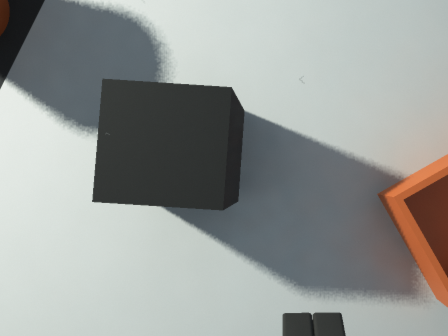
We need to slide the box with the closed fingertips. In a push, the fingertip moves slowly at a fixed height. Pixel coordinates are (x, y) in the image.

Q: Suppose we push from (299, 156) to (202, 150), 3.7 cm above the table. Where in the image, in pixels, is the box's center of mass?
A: (180, 149)

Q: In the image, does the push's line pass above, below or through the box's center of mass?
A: Through it

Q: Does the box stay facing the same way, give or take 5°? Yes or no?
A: Yes
